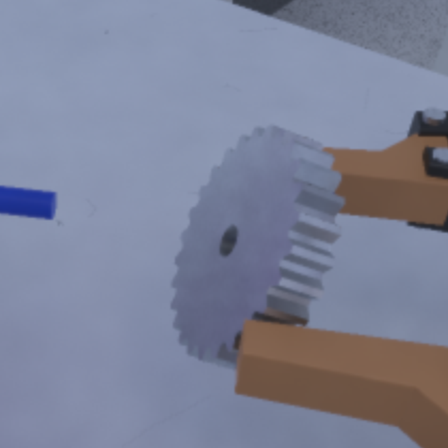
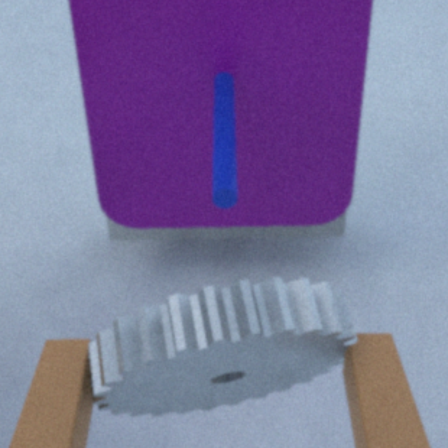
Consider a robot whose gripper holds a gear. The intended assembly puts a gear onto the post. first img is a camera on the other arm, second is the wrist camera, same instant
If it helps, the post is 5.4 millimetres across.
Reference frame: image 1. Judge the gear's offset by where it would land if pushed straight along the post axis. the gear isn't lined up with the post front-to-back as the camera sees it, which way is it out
back, away from the camera

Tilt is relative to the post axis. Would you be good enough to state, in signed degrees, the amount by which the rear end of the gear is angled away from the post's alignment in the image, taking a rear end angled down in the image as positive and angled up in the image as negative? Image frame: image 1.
+10.7°

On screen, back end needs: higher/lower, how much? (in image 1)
Higher, 10.7°

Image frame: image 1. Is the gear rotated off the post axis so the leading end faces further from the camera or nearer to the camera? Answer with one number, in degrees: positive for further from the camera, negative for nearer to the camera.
-24.0

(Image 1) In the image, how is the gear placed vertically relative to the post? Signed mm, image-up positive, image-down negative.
-2.7 mm

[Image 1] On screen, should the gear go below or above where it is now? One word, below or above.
above

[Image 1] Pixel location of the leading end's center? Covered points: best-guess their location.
(228, 241)

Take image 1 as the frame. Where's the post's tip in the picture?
(53, 206)

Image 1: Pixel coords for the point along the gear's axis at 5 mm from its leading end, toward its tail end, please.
(251, 248)

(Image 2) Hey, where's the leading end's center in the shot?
(219, 330)

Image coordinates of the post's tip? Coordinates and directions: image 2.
(224, 198)

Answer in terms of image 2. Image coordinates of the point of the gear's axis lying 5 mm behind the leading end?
(224, 358)

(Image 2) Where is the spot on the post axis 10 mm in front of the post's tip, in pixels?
(225, 230)

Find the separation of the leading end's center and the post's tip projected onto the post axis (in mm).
33.6 mm

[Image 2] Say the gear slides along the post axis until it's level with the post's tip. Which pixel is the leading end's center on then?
(219, 208)

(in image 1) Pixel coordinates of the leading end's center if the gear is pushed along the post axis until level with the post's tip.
(52, 220)

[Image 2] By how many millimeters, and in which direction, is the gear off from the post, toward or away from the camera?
2.5 mm away from the camera
